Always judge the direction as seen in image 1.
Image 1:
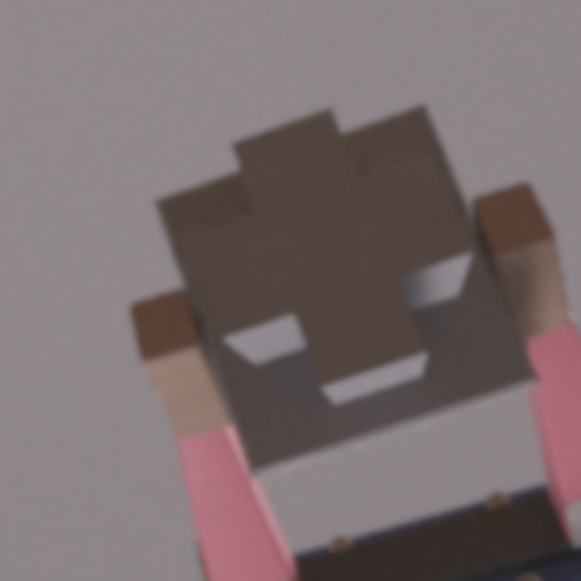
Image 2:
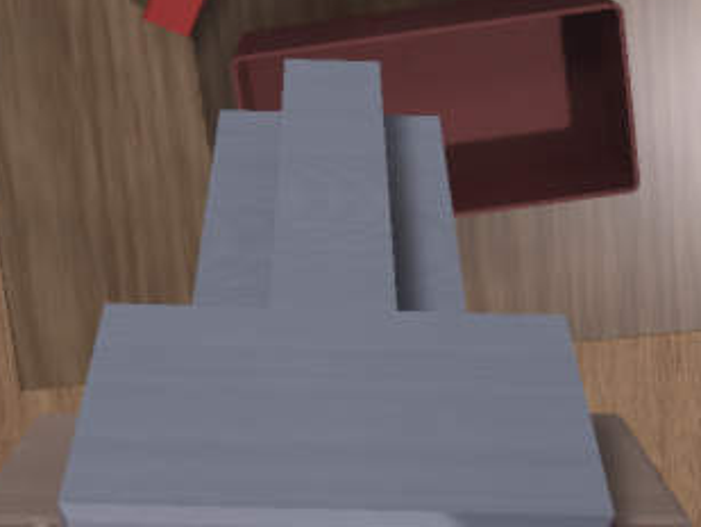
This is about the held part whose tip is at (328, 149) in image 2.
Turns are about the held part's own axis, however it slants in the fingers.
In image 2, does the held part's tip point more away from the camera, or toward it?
away
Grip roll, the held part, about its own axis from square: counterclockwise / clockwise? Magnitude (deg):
2° counterclockwise
